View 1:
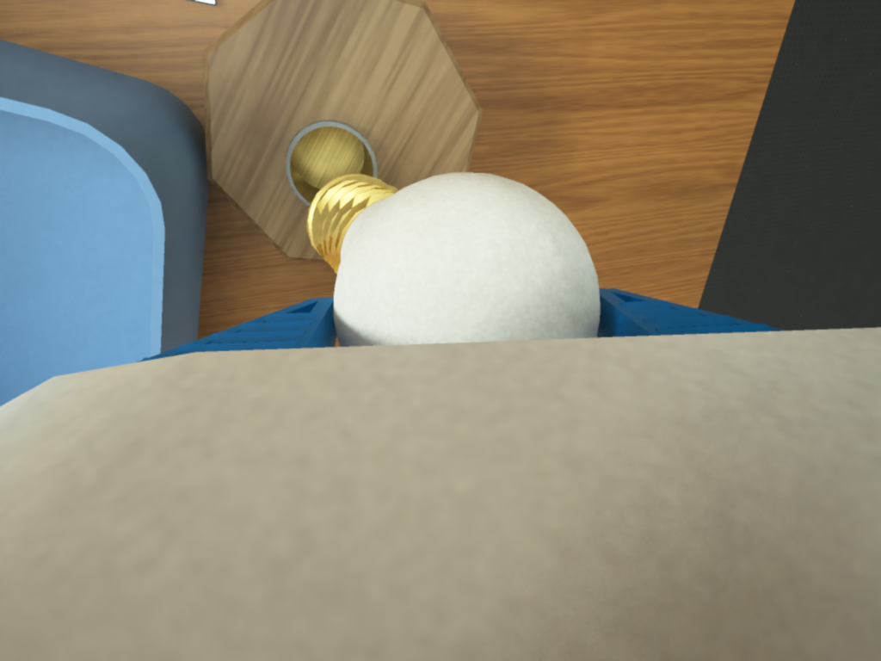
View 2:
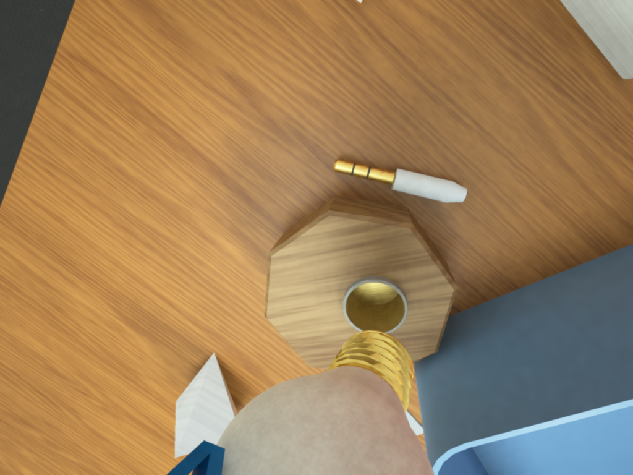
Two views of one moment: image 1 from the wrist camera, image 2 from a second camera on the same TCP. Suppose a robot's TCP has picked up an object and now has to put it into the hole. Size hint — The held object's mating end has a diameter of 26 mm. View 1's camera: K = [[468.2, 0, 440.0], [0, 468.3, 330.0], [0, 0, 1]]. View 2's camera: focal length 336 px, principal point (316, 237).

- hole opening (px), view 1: (332, 170)
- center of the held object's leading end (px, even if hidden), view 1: (352, 220)
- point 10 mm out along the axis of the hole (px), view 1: (334, 177)
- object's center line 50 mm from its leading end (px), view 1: (450, 295)
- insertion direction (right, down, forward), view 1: [-0.25, -0.52, 0.82]
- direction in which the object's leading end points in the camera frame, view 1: [-0.51, -0.46, 0.73]
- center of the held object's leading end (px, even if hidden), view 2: (376, 363)
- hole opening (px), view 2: (374, 308)
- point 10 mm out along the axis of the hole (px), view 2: (374, 321)
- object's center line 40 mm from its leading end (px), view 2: (341, 446)
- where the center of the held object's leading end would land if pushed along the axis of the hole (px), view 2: (376, 300)
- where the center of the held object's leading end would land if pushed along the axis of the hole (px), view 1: (340, 181)
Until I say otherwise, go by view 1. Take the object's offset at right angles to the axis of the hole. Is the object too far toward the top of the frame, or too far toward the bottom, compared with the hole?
Too far toward the bottom
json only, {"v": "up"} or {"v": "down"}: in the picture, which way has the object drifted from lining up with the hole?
{"v": "down"}
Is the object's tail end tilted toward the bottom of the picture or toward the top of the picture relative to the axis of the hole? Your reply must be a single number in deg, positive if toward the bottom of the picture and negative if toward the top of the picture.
0
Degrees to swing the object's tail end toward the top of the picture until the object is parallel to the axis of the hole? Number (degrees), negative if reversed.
0
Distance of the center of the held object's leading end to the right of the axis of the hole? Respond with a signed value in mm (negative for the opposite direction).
+2.3
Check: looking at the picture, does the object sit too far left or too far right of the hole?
Too far right
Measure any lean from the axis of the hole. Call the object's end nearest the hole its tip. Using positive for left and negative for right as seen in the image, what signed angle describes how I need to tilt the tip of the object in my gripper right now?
-16°
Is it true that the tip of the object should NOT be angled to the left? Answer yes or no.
yes
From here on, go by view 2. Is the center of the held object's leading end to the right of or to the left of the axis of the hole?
right
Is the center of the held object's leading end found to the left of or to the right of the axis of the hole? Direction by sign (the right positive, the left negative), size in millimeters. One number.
+0.9
